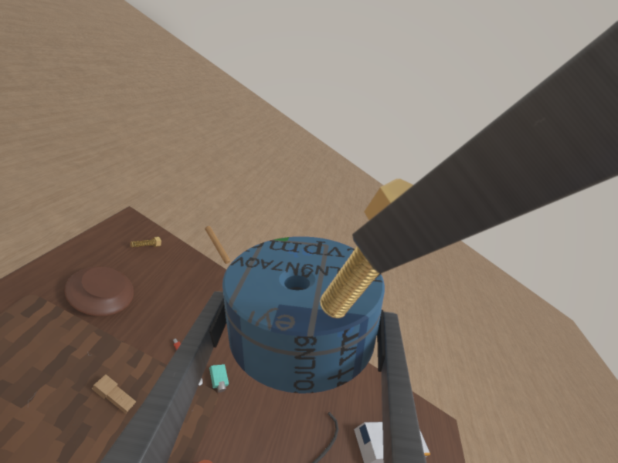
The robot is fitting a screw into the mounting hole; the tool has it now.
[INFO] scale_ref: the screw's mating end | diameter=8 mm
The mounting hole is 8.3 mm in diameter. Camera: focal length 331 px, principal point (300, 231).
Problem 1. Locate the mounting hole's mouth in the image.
(297, 278)
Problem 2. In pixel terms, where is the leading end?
(332, 305)
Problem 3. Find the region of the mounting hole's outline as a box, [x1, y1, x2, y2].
[284, 271, 310, 286]
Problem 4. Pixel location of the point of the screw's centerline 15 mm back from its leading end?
(358, 272)
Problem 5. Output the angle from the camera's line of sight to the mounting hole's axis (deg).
53°
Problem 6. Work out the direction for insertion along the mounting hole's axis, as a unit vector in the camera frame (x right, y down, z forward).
[-0.02, 0.88, 0.48]
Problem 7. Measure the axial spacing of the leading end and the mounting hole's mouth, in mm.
4 mm
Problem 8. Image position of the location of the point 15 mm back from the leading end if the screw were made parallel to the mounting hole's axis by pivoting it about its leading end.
(336, 258)
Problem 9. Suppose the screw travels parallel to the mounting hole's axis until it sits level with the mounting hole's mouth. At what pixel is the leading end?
(331, 317)
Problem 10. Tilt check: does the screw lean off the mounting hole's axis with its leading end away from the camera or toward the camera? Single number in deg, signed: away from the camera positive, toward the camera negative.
+13
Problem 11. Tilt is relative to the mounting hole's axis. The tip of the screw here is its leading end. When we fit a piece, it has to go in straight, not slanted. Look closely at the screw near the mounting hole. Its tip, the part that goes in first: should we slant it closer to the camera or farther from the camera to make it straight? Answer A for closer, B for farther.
A
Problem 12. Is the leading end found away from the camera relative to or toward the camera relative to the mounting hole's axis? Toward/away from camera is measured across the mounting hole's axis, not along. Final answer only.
Toward
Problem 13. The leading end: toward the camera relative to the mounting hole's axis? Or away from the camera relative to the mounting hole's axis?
Toward
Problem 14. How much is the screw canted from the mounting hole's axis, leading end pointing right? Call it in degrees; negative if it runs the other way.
-20
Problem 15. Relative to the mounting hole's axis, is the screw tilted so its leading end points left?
Yes
